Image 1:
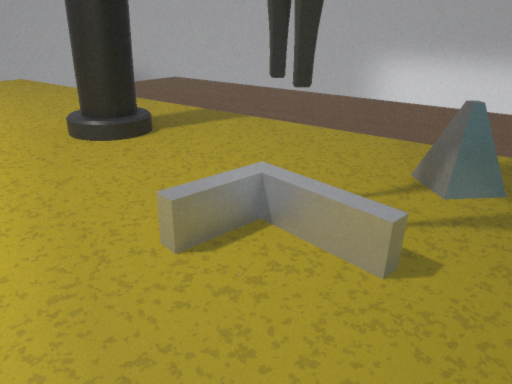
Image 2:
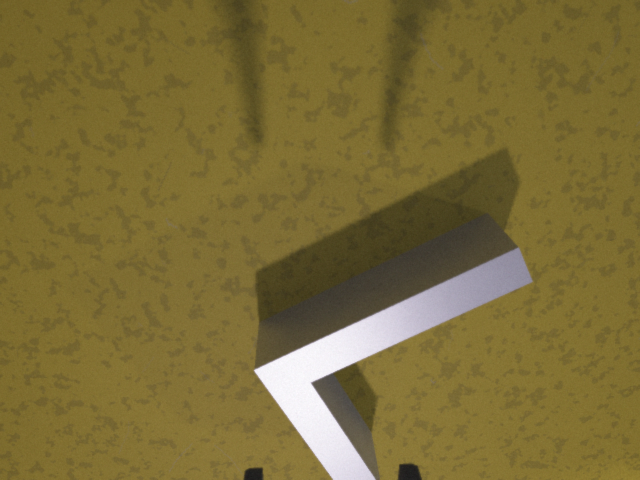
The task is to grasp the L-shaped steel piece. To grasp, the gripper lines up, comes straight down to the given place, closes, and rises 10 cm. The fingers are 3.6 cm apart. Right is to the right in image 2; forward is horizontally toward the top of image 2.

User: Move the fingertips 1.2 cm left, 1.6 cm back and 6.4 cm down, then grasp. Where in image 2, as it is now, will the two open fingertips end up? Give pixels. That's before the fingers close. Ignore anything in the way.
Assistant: (241, 373) and (335, 371)

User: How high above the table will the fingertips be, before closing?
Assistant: 2.1 cm

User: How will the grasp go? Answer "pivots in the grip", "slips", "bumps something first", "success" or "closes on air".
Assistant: slips
